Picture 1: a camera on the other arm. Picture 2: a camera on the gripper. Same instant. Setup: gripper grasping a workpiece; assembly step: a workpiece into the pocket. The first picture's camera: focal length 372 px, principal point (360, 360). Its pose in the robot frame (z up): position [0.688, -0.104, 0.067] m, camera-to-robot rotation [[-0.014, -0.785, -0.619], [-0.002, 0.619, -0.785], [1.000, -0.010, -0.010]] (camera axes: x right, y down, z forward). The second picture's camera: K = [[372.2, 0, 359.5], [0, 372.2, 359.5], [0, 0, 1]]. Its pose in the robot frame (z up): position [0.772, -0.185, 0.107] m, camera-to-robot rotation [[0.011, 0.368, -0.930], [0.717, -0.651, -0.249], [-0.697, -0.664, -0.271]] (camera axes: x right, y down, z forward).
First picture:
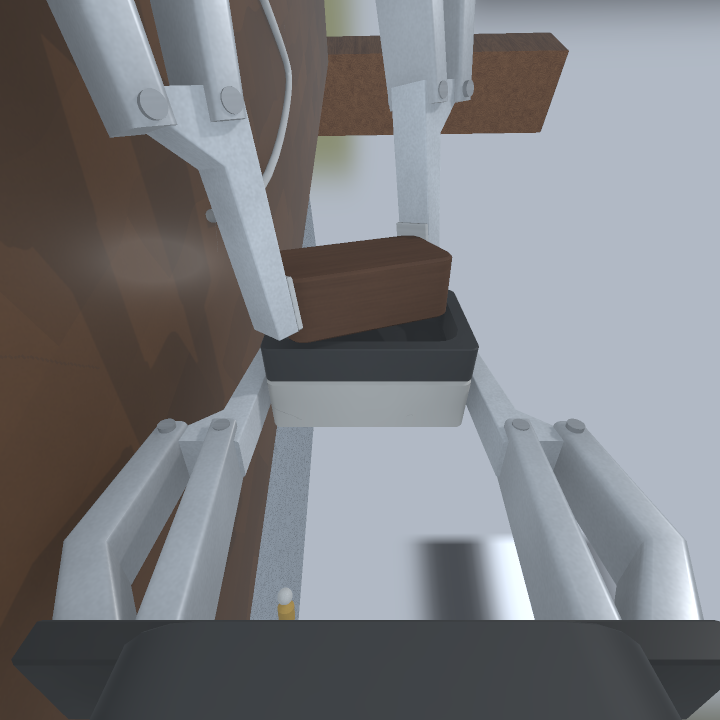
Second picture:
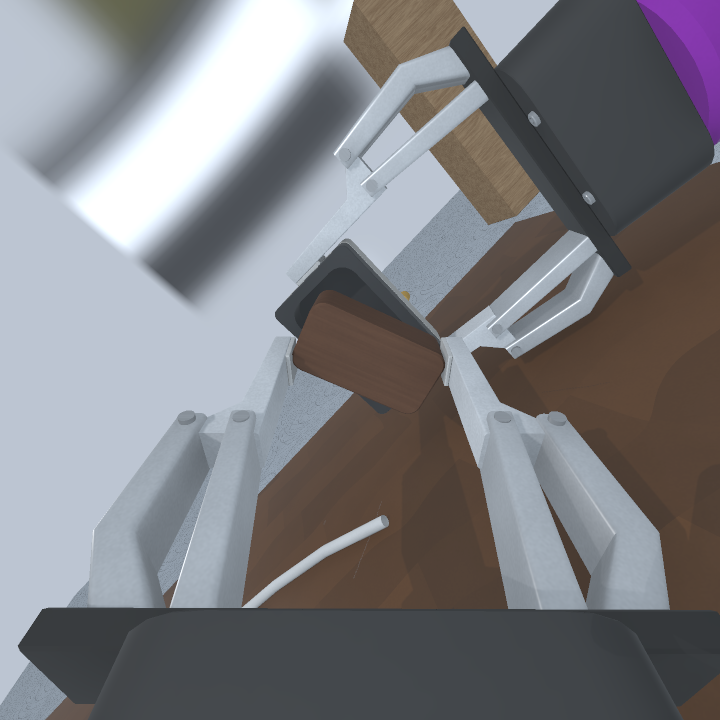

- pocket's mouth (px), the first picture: (368, 315)
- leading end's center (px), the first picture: (360, 311)
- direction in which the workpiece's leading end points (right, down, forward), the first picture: [0.01, 0.84, 0.55]
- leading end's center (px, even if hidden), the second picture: (369, 342)
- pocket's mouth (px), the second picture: (363, 337)
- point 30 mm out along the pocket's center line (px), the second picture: (362, 365)
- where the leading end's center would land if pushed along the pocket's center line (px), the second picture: (369, 341)
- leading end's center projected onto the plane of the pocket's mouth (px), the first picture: (360, 316)
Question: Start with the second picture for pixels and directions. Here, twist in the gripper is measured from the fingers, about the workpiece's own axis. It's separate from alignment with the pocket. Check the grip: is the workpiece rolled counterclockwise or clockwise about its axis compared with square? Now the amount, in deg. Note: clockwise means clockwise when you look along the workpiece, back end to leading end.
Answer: clockwise, 25°
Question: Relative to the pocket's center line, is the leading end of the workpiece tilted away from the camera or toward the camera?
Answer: toward
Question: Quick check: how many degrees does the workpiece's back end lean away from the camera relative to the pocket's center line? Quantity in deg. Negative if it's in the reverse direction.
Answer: 3
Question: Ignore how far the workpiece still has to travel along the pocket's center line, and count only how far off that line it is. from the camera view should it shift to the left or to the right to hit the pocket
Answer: to the left
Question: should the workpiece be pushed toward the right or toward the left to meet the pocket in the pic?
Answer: toward the left
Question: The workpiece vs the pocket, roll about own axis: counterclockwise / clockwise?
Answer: counterclockwise
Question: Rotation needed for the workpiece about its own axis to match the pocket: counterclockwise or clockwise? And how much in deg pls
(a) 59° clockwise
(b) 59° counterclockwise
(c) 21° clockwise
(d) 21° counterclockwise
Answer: c
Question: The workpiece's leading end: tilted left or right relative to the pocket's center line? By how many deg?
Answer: right, 1°
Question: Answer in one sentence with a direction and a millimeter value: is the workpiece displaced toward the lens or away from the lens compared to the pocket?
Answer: It is displaced 1.6 mm away from the lens.
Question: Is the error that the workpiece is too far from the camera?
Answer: Yes
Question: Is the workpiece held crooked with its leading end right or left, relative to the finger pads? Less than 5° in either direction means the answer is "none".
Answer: none
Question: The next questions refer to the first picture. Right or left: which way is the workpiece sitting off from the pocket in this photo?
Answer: left
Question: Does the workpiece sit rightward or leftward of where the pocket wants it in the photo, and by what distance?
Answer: Leftward, 2.8 mm
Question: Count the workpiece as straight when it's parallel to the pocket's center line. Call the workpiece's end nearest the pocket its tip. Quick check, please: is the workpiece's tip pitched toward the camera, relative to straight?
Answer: Yes
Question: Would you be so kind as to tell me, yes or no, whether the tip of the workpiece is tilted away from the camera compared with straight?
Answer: No
